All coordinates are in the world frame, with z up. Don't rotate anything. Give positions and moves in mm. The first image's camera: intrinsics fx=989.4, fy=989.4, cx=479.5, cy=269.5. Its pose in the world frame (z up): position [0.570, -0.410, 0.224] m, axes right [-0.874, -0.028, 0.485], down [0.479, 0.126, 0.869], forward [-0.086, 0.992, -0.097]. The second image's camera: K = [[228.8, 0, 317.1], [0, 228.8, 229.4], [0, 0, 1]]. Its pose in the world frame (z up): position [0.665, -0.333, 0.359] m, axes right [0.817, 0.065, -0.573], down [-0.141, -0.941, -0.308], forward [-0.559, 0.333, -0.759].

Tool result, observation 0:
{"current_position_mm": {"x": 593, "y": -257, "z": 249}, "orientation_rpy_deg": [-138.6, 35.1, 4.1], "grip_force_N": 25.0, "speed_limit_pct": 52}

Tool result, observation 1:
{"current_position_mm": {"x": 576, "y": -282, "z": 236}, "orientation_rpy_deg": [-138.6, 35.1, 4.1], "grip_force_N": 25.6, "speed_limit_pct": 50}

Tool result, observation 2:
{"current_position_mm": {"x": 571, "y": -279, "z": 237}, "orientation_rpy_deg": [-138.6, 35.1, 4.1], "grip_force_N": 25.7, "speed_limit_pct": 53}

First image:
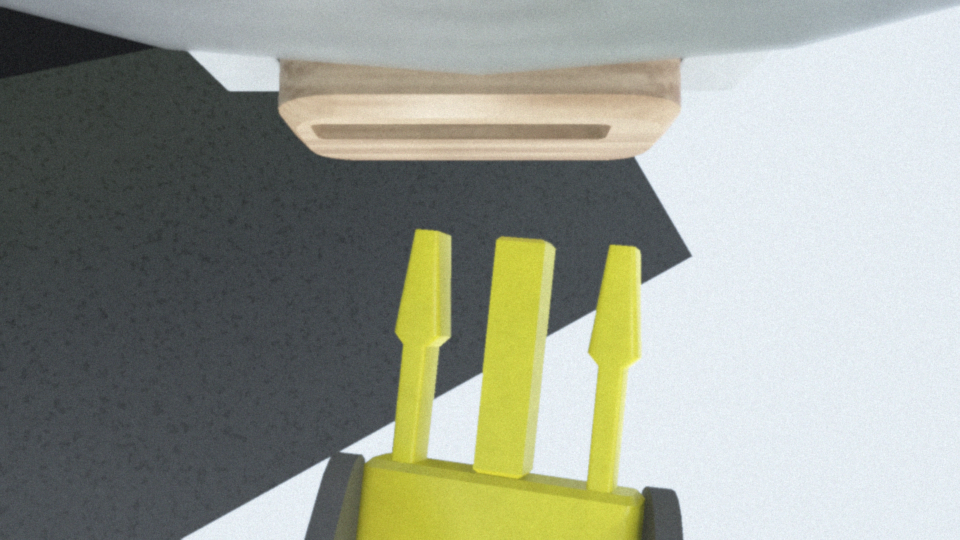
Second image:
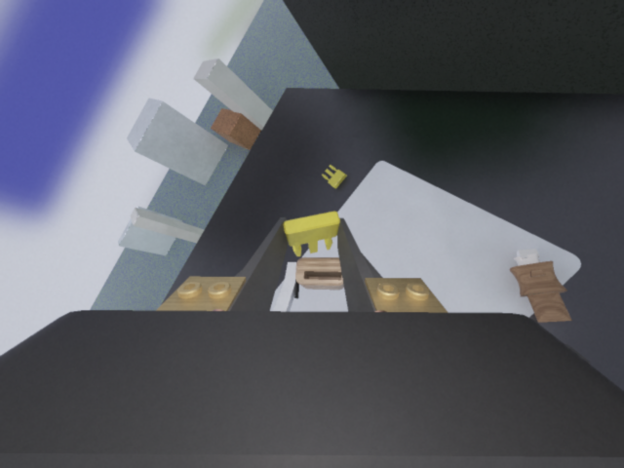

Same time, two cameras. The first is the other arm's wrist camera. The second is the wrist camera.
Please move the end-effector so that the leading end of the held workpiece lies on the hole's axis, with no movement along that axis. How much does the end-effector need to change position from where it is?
{"x": 8, "y": -20, "z": -4}
